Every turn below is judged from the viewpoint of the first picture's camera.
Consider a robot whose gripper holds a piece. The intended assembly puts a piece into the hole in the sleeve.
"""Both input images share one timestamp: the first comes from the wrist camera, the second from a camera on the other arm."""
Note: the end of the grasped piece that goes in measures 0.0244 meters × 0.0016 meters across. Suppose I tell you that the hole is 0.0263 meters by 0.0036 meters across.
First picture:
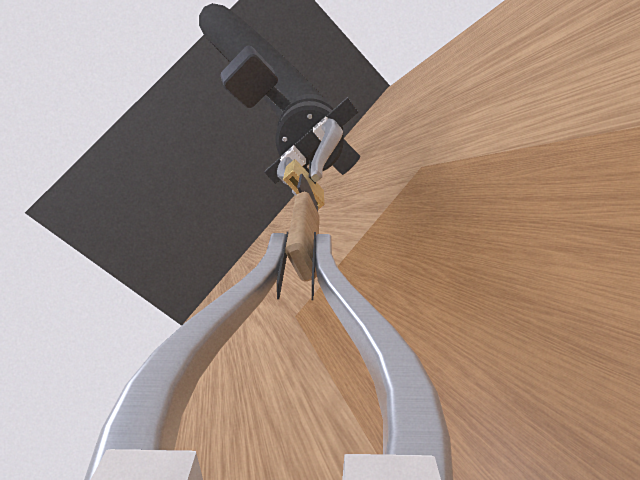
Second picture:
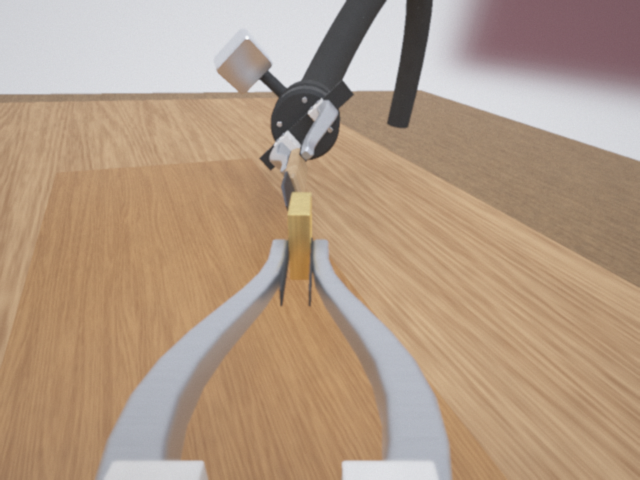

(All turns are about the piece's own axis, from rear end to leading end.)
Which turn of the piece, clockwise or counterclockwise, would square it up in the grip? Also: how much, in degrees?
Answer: clockwise, 24 degrees
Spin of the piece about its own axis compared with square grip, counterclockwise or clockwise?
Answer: counterclockwise
